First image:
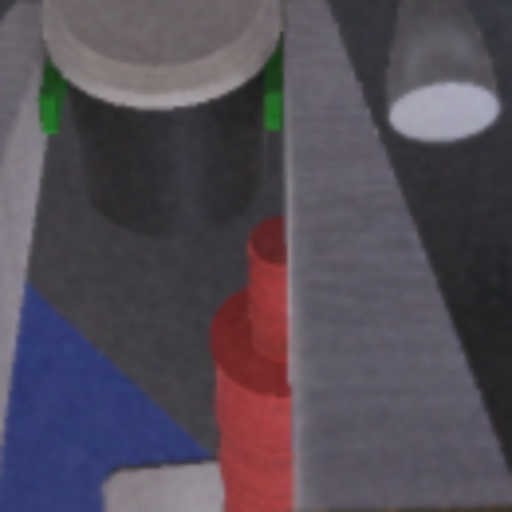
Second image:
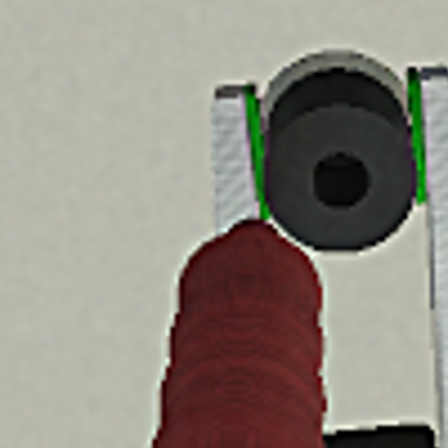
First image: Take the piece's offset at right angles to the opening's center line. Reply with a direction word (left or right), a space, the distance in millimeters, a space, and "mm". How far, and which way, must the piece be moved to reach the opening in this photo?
left 10.9 mm

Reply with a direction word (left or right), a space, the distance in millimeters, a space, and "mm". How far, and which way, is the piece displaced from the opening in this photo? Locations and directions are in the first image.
right 10.9 mm

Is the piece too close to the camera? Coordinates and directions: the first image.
Yes.

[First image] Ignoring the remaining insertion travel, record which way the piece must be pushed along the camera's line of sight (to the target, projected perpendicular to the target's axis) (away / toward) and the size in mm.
Away, 5.0 mm
